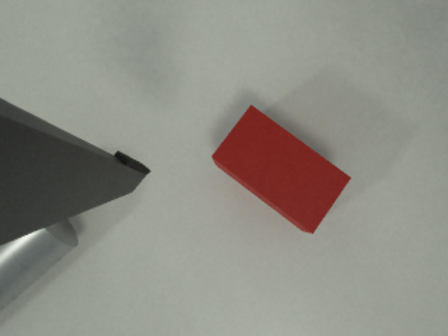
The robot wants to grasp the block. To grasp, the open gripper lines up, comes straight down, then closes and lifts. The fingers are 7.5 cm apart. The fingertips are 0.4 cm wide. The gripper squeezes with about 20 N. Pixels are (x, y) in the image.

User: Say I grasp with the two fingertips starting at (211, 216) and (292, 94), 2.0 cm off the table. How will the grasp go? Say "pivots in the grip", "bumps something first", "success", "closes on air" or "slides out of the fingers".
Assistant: success
